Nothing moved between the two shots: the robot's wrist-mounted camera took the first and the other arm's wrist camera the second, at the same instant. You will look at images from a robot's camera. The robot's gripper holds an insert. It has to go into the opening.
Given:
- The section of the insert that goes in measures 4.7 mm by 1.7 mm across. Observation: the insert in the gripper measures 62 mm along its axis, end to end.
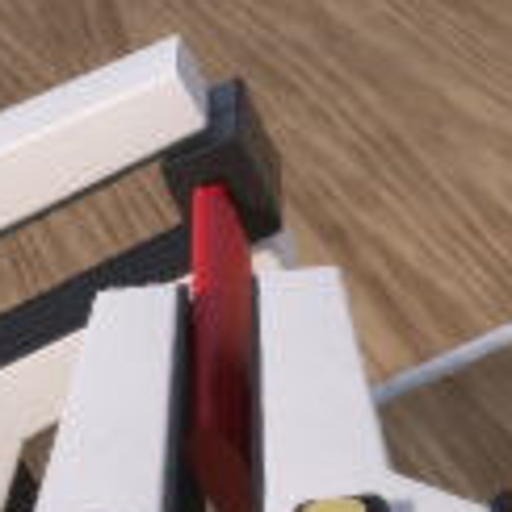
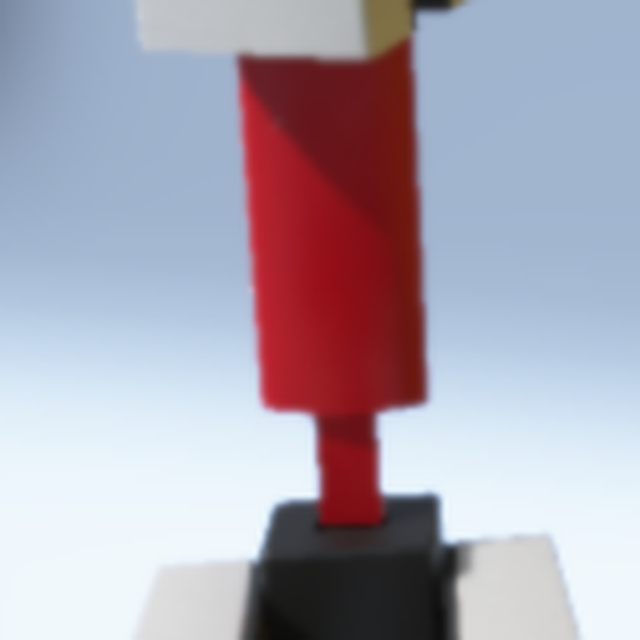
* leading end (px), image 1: (222, 201)
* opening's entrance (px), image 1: (222, 200)
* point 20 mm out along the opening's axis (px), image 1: (219, 268)
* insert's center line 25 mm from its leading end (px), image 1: (224, 295)
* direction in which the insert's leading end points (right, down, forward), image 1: [-0.11, -0.31, 0.94]
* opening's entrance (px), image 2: (351, 521)
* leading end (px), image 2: (351, 519)
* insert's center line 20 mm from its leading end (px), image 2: (337, 271)
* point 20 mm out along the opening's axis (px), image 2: (327, 275)
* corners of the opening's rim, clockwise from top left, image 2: (317, 517), (387, 513), (385, 526), (314, 530)
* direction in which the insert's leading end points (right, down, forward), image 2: [0.01, 0.95, 0.31]
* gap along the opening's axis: 0 mm
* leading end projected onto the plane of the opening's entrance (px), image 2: (352, 521)
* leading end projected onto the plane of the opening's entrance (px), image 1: (222, 201)

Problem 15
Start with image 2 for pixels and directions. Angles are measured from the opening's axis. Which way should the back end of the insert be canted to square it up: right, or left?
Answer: It should be canted left.

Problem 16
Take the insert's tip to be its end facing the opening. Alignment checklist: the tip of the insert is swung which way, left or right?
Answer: left

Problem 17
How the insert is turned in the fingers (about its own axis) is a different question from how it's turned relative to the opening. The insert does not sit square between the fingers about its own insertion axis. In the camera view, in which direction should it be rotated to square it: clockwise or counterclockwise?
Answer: Clockwise
